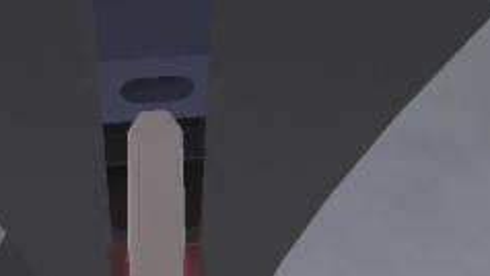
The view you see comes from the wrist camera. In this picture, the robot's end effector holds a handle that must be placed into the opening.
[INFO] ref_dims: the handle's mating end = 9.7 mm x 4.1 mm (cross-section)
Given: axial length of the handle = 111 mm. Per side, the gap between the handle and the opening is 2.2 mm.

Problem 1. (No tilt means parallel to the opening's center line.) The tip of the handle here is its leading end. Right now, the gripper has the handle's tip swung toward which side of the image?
Right
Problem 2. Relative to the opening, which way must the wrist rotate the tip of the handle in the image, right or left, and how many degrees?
Left, 3.2 degrees
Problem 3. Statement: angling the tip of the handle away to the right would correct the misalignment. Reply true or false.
false
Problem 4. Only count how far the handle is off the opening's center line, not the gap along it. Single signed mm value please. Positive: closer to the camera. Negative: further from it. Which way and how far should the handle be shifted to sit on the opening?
-7
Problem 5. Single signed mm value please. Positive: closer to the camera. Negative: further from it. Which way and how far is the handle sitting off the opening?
7
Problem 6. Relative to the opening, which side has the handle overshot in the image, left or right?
Left
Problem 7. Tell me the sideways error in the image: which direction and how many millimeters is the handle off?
Left, 1 mm
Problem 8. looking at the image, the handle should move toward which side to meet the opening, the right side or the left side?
the right side
